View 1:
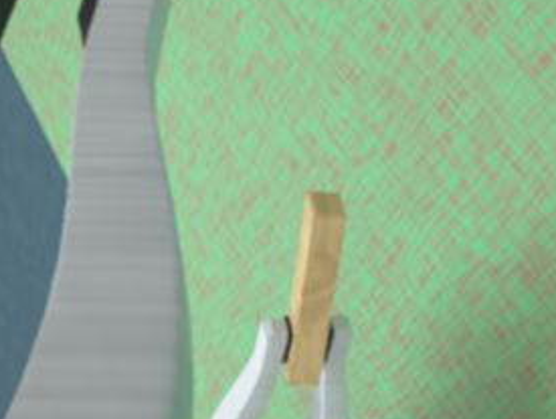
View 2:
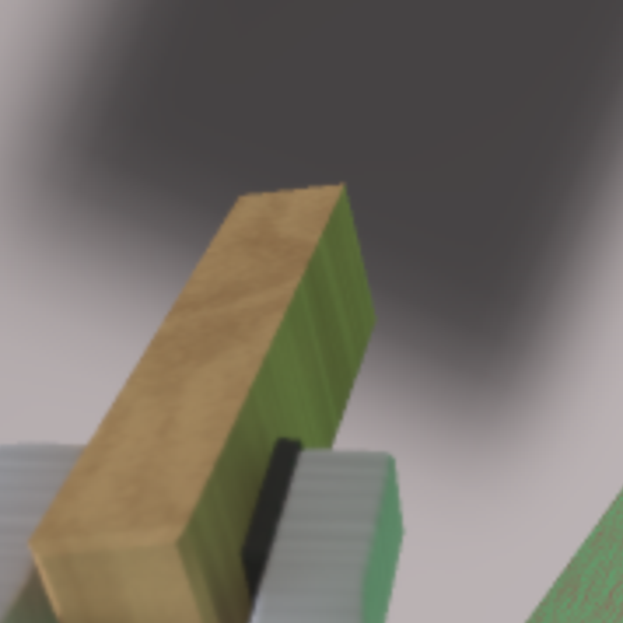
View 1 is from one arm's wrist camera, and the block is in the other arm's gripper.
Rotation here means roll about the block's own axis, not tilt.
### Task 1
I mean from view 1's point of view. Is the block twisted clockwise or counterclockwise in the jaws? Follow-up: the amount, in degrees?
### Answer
8° clockwise
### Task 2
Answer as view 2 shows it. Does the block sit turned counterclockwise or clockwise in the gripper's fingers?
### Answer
Counterclockwise
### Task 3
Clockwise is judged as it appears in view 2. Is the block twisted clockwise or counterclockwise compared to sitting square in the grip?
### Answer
Counterclockwise
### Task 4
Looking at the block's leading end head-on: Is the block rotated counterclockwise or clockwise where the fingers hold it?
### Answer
Clockwise
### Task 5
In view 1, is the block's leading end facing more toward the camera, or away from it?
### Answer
Toward
